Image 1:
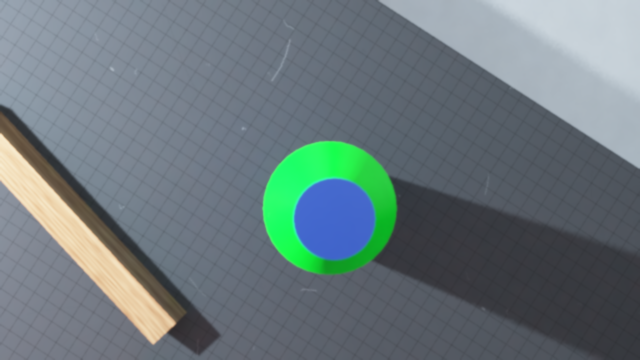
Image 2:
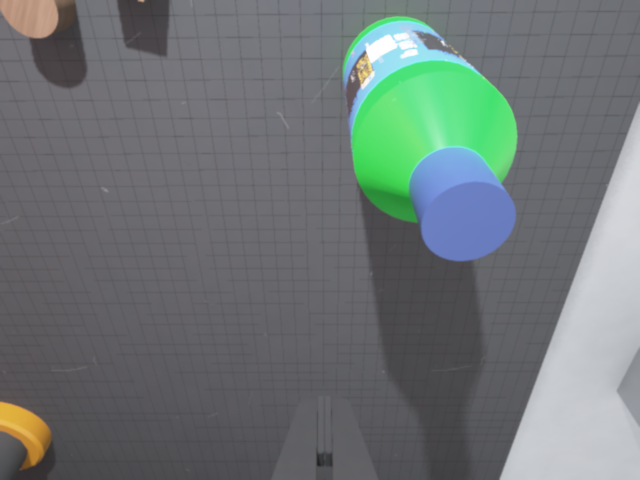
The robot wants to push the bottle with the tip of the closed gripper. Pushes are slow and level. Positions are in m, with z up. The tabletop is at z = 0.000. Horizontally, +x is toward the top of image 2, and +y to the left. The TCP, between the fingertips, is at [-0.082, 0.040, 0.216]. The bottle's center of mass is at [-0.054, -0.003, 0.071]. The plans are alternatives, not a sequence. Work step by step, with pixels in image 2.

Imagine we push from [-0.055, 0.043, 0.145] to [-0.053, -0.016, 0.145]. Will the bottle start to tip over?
Center of mass: [413, 112]
Path: [318, 184] to [485, 180]
The push is 0.145 m up, and the edge of the base is 0.032 m past the center of mass.
Tipping takes table friction over about 0.2, and most tables have more.
Answer: Yes

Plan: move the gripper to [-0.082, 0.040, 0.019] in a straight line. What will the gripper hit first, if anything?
Path of the gripper's tip: [324, 402] to [323, 129]
Height above the table: 0.216 m to 0.019 m
After 0.151 m, a finger hits the bottle at [370, 199].
Answer: The bottle
